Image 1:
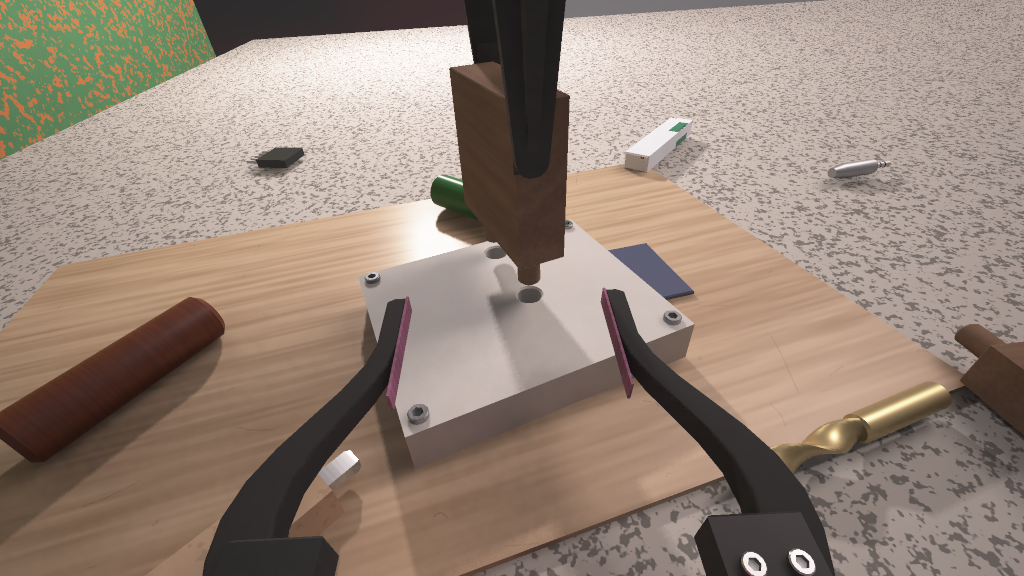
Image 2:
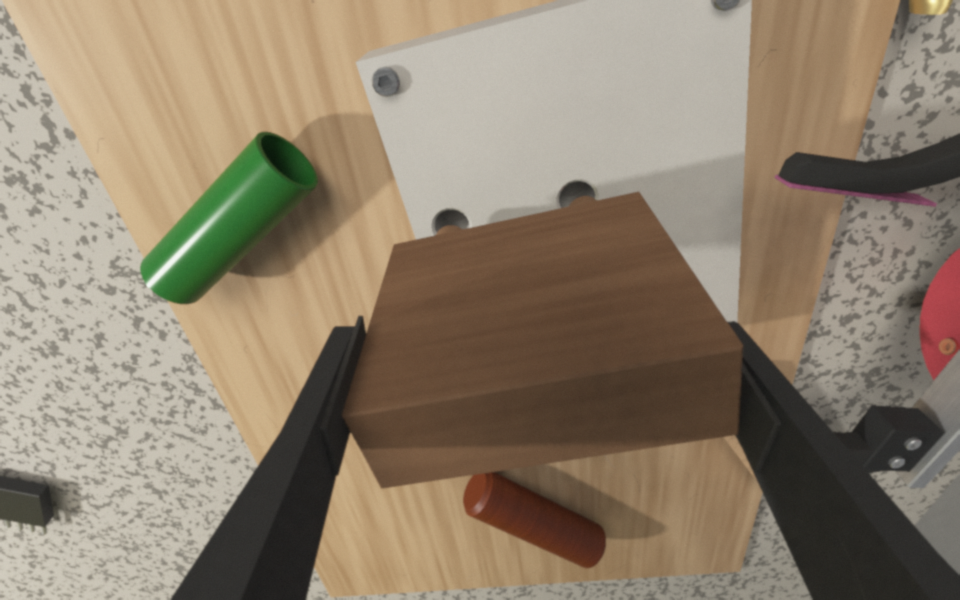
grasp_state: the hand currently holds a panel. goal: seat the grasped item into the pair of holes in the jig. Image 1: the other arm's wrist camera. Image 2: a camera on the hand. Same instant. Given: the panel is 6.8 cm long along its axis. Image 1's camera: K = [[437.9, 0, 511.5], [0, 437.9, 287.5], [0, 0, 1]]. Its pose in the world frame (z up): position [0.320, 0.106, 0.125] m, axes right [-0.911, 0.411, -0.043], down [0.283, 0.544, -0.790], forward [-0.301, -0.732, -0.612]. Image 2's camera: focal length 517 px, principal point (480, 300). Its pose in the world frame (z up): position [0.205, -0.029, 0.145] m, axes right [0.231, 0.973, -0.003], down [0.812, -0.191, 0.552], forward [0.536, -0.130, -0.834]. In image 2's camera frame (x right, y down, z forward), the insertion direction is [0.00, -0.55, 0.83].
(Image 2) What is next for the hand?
It's lined up and straight, so guide it straight in.
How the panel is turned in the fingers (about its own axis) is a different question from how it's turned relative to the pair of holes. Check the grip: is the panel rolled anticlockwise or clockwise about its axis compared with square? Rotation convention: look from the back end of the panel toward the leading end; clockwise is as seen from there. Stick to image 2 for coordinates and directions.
anticlockwise
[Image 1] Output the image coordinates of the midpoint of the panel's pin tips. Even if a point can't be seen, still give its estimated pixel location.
(510, 257)
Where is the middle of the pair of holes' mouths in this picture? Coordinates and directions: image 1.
(511, 271)
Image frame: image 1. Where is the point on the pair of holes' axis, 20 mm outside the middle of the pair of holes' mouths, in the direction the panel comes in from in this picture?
(509, 230)
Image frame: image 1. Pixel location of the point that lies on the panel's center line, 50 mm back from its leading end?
(504, 135)
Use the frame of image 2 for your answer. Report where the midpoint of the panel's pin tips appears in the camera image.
(516, 225)
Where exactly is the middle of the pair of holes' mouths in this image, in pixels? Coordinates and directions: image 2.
(513, 213)
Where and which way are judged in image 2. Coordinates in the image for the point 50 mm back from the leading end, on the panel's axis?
(532, 348)
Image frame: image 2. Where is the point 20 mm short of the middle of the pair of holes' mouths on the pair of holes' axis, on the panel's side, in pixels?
(518, 248)
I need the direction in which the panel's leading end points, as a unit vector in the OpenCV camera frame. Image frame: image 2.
[0.00, -0.55, 0.83]
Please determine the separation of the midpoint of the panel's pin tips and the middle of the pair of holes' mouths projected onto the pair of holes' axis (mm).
7.5 mm
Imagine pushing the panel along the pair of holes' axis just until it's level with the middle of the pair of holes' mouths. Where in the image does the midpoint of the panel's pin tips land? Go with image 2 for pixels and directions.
(514, 213)
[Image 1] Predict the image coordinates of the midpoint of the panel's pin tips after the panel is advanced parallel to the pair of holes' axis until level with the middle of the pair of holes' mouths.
(511, 272)
